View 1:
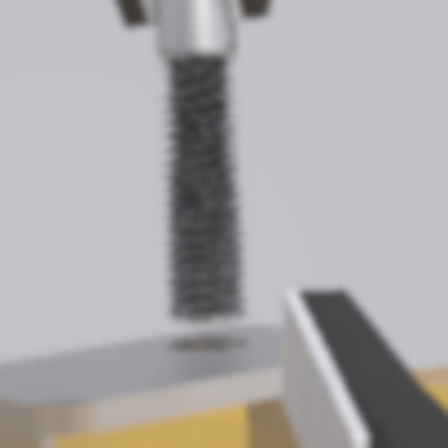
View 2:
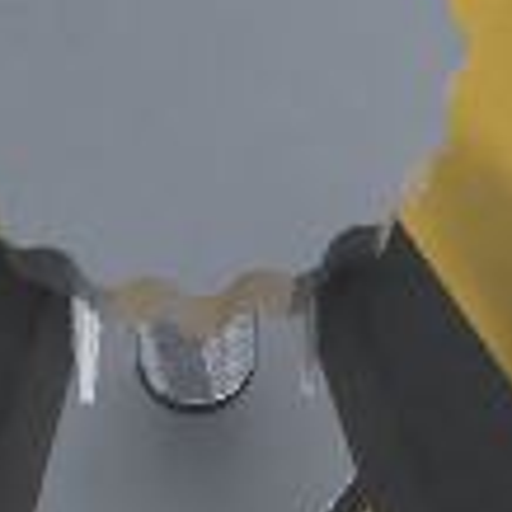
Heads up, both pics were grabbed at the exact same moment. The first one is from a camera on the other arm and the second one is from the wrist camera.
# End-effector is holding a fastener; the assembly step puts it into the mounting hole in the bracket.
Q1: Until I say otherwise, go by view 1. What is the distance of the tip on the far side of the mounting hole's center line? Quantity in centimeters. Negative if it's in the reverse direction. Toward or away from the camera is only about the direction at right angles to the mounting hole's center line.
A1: -0.01
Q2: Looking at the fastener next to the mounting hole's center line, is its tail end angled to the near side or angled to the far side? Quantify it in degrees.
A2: 0 deg
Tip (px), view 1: (207, 317)
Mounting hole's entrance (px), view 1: (208, 344)
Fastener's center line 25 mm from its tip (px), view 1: (203, 216)
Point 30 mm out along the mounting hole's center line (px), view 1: (203, 223)
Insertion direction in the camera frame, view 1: [0.06, 0.98, 0.18]
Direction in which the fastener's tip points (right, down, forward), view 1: [0.06, 0.98, 0.17]
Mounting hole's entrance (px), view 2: (195, 354)
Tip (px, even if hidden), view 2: (195, 346)
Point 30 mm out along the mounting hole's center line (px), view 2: (194, 311)
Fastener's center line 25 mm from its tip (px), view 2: (194, 308)
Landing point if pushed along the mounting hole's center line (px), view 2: (195, 355)
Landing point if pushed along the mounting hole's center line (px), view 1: (208, 344)
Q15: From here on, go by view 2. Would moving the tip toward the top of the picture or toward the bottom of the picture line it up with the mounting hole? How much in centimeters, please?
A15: Up, 0.01 cm
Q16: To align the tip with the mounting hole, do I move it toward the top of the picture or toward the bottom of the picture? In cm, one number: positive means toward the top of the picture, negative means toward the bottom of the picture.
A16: 0.01
